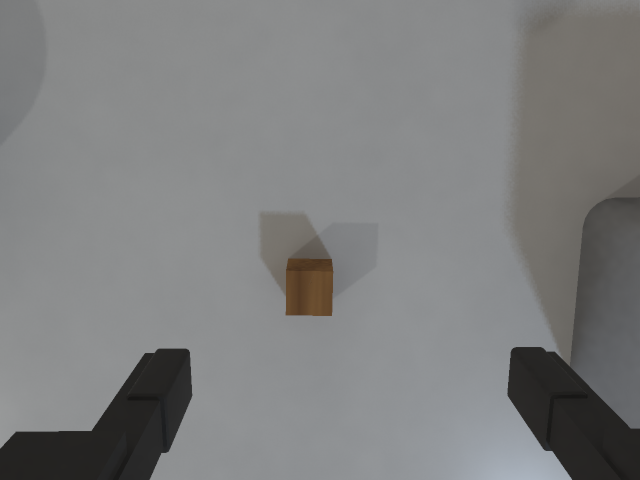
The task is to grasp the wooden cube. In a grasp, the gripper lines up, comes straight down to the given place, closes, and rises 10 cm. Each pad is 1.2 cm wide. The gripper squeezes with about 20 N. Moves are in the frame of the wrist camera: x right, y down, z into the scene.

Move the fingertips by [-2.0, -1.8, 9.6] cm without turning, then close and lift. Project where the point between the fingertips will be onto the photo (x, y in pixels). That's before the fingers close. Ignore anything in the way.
[294, 282]

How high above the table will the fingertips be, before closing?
2.5 cm

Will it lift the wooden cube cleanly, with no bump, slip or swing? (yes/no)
no

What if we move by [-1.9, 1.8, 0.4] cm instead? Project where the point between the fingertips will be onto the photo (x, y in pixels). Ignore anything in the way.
[281, 431]

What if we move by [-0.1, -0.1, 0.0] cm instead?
[348, 367]

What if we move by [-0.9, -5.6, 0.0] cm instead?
[316, 171]

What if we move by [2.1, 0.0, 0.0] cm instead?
[425, 372]
